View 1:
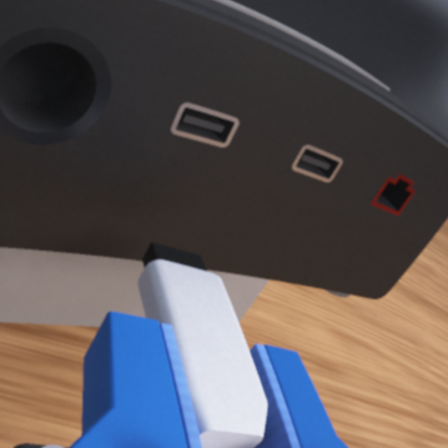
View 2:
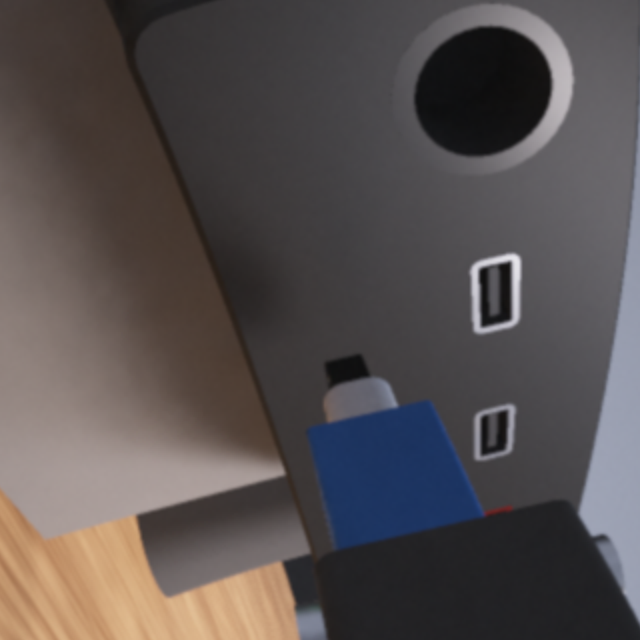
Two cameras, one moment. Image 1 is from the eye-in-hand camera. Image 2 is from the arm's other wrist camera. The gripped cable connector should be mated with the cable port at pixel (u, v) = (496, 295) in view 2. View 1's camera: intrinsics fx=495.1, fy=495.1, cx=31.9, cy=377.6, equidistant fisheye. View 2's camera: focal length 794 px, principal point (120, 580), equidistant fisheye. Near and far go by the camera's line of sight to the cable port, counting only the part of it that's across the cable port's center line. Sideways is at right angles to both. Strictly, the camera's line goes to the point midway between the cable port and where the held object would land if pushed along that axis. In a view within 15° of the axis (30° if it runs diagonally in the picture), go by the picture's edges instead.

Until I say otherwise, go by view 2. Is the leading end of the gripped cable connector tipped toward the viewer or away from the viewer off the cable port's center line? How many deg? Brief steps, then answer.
If it were straight, the gripped cable connector would be seen about 50° from end-on
It's seen about 42° from end-on
Its back end leans 50 - 42 = 8° toward the viewer, so its leading end points away from the viewer
=> Away, 8 degrees
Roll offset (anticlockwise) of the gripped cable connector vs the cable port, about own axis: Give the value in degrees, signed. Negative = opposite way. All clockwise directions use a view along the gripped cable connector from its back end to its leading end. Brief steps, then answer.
Across its leading end, its midline runs from (330, 395) to (367, 387)
Matched to the cable port, that would run from (330, 396) to (367, 386)
So it's rolled about 2° clockwise
=> -2
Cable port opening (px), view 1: (205, 125)
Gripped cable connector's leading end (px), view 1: (171, 257)
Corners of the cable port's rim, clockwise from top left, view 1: (184, 106), (235, 122), (224, 143), (174, 129)
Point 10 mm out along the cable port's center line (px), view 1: (227, 149)
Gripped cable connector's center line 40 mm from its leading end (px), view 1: (222, 420)
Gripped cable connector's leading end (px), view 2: (348, 391)
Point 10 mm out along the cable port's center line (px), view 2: (522, 343)
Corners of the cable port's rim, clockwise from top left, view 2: (477, 267), (513, 259), (512, 321), (479, 328)
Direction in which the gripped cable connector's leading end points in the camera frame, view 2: [-0.02, -0.80, 0.61]
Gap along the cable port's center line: 12.4 mm
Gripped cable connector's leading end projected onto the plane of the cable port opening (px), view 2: (326, 328)
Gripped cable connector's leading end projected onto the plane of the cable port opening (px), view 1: (153, 221)
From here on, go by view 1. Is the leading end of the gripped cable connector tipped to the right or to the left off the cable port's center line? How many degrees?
Right, 5 degrees
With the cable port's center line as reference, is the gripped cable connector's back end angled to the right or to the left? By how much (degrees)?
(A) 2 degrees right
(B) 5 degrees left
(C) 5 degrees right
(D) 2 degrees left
B
